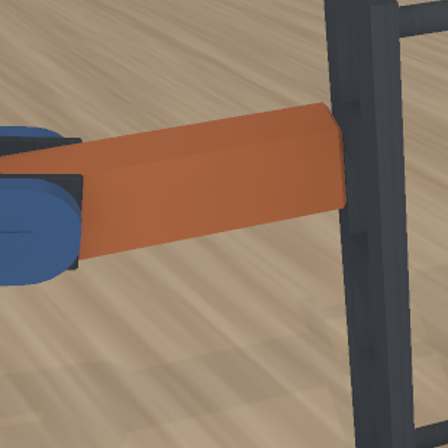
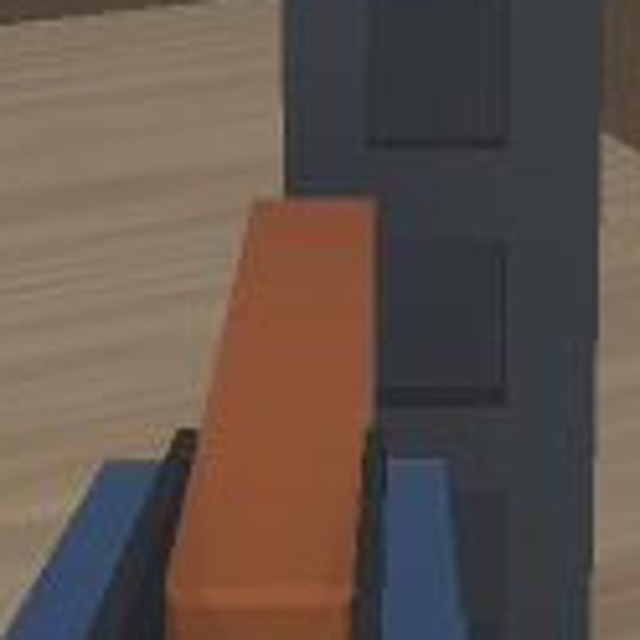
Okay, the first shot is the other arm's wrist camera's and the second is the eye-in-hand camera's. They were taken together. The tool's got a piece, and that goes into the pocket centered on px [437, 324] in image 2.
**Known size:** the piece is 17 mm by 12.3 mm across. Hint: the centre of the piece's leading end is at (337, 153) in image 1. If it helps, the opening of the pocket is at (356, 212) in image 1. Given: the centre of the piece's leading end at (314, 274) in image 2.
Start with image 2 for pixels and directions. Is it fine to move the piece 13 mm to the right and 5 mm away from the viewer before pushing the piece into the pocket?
Yes. It's already straight, so go ahead.
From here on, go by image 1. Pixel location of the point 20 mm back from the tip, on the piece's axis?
(234, 172)
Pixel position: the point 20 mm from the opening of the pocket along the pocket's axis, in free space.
(249, 233)
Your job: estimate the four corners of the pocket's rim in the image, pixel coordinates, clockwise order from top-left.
(344, 149), (364, 186), (370, 276), (349, 234)
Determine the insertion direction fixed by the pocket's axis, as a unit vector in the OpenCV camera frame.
[0.96, -0.16, 0.24]
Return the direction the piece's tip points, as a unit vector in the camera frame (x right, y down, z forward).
[0.96, -0.16, 0.24]
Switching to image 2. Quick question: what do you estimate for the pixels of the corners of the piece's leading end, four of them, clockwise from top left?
(261, 204), (365, 203), (367, 342), (264, 342)
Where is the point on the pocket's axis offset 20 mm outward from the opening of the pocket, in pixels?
(441, 422)
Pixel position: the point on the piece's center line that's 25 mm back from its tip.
(300, 393)
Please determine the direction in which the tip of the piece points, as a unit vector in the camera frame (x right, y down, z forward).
[0.01, -0.20, 0.98]
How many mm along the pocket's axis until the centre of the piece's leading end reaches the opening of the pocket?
0 mm
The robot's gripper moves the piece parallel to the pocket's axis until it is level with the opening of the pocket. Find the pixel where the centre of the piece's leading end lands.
(314, 273)
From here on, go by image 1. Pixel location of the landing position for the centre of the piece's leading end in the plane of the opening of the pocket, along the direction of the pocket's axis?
(337, 153)
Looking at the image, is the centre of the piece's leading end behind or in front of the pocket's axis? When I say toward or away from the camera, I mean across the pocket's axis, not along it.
Behind
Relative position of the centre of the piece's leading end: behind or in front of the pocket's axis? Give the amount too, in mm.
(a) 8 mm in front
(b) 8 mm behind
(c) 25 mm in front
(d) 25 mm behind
b
